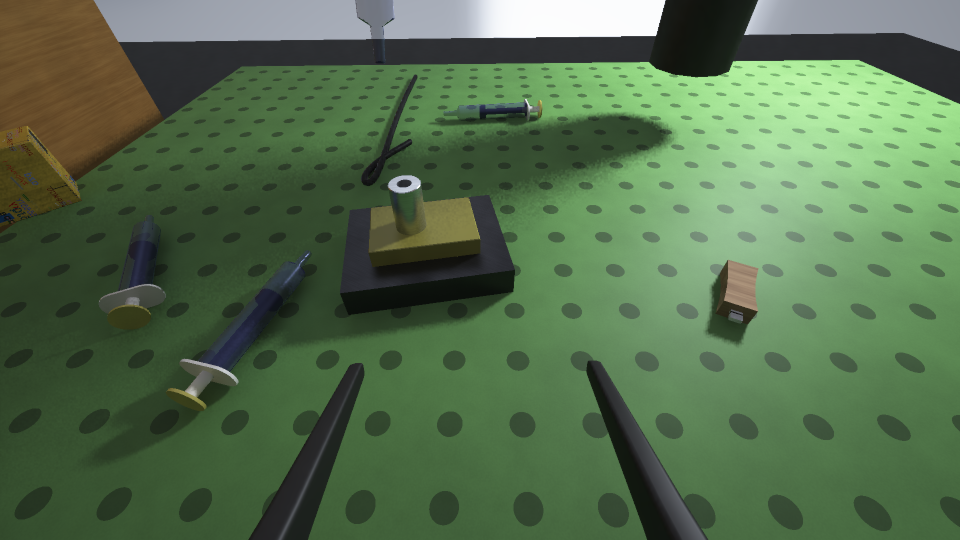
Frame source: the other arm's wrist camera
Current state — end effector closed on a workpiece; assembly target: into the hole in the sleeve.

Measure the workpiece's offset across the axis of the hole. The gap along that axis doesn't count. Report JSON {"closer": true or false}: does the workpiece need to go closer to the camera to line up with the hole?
{"closer": false}
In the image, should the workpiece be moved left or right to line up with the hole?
Right
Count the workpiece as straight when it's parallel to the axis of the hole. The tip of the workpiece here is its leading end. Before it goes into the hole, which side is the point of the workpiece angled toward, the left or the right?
It's angled toward the left.
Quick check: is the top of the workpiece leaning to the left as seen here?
No.
